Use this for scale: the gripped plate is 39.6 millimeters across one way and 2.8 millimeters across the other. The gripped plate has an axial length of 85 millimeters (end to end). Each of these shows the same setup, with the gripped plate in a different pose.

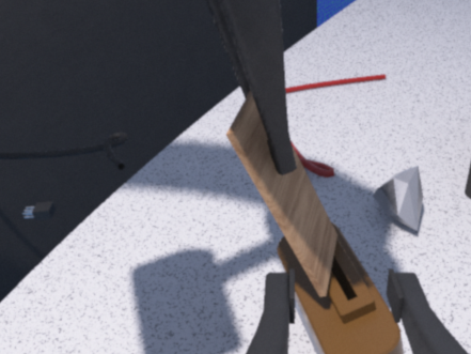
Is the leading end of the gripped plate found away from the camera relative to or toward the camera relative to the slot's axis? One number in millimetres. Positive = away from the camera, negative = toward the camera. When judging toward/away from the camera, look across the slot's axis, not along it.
-0.4
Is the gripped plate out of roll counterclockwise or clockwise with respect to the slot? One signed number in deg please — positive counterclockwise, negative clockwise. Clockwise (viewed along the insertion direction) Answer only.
-28
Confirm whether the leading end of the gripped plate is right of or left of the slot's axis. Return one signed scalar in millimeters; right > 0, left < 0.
-2.2
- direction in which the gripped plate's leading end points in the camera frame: [0.42, 0.69, 0.60]

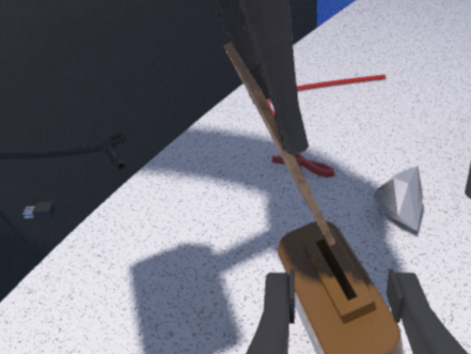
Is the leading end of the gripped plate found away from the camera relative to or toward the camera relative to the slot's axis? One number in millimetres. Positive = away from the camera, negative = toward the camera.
13.7
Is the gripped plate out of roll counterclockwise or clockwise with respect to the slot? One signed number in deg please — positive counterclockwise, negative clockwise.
-1
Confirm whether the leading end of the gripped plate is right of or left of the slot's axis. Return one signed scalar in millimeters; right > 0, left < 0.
-1.6
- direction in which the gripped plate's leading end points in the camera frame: [0.35, 0.53, 0.77]

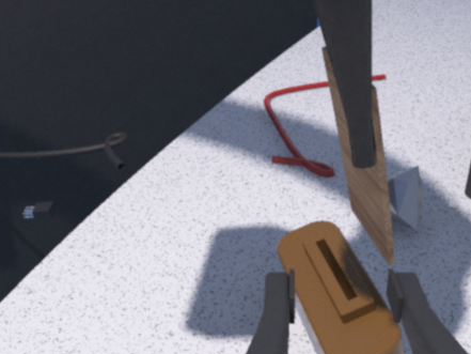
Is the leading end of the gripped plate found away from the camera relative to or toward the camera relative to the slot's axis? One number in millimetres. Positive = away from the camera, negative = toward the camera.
2.8
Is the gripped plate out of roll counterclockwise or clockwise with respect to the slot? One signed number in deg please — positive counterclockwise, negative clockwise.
0
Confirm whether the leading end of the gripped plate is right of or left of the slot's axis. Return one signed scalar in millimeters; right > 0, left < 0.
19.8
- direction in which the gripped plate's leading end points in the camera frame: [0.21, 0.64, 0.74]

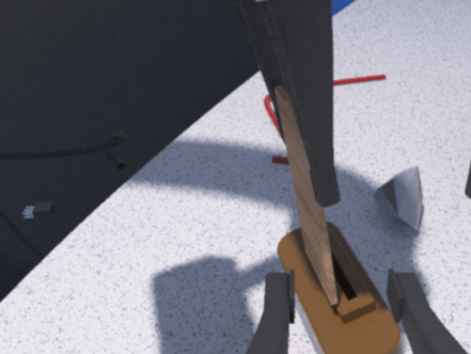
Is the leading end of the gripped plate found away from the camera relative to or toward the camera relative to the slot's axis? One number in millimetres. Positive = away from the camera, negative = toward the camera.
-3.7
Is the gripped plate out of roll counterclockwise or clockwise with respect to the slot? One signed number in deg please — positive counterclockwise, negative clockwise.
-2
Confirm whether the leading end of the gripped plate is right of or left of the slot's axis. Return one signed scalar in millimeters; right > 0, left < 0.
-7.6
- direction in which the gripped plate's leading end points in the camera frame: [0.16, 0.74, 0.65]

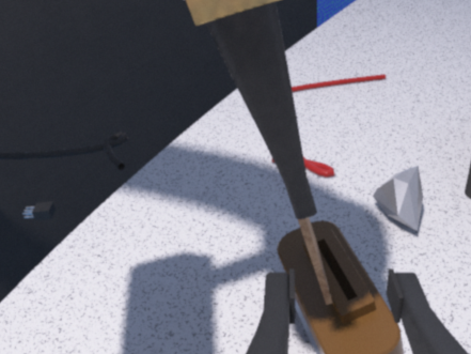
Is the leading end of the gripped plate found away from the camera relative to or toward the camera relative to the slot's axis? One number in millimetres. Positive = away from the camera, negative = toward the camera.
-0.5
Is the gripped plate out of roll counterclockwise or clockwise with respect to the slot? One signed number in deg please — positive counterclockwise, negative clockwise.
-10
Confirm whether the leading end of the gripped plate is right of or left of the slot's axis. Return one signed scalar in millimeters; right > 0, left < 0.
-6.7
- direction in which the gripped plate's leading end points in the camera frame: [0.26, 0.65, 0.71]

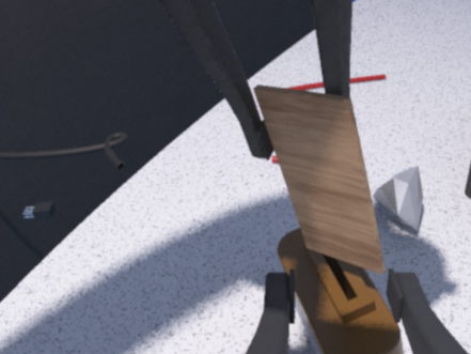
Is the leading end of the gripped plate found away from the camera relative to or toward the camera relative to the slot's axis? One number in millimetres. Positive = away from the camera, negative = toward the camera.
-5.0
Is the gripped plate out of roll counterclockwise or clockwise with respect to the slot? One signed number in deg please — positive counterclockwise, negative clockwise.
35
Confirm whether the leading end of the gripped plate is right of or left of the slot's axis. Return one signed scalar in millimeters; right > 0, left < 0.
5.1
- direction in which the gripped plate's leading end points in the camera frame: [0.25, 0.65, 0.72]

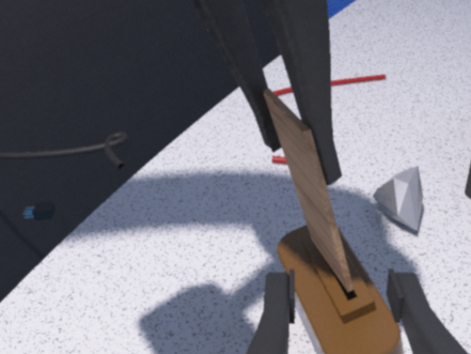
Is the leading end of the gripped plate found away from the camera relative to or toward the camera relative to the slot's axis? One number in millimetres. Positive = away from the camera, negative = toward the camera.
3.1
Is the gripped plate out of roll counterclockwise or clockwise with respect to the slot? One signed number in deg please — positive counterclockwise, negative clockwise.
4
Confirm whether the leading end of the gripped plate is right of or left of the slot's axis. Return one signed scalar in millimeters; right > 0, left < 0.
-1.0
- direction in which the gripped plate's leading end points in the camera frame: [0.26, 0.65, 0.71]

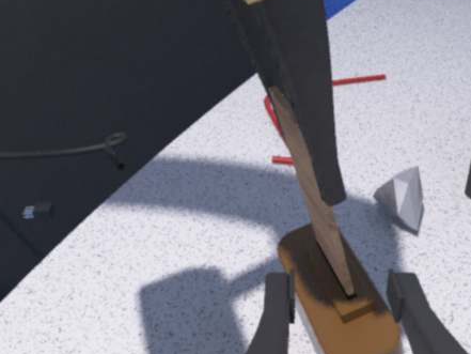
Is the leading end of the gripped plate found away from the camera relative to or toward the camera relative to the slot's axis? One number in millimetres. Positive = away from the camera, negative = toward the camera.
0.0
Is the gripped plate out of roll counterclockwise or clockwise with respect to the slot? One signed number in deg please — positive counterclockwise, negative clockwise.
0
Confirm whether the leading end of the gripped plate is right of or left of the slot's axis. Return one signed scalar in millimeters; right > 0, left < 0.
0.0
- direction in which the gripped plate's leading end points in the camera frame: [0.25, 0.65, 0.72]
